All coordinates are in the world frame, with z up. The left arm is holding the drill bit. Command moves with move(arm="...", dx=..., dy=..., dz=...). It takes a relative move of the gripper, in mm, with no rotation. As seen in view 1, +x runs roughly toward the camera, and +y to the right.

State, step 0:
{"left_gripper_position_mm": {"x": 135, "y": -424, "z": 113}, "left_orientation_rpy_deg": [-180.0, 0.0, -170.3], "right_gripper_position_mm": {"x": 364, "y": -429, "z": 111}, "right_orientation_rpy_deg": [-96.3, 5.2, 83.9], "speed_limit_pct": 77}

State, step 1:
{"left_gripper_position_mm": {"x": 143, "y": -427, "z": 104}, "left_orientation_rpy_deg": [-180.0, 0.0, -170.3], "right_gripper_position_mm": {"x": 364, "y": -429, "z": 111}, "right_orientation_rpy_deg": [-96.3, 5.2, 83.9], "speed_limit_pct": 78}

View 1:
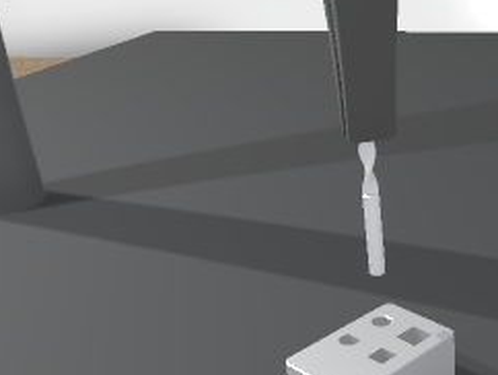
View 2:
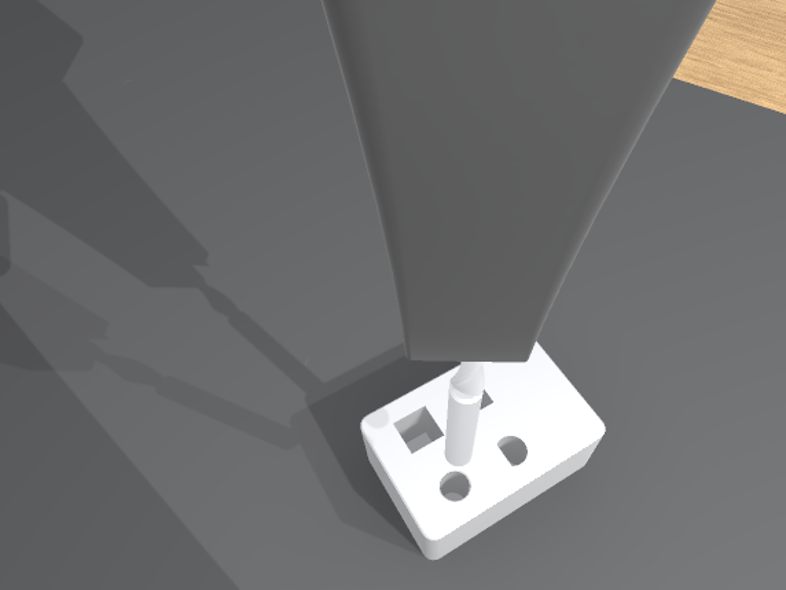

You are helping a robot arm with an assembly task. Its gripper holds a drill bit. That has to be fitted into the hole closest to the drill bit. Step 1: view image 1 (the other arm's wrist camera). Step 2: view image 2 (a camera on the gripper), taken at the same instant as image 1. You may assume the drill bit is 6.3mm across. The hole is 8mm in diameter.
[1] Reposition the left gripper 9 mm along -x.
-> move(arm="left", dx=-9, dy=0, dz=0)
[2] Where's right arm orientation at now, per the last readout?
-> [-96.3, 5.2, 83.9]
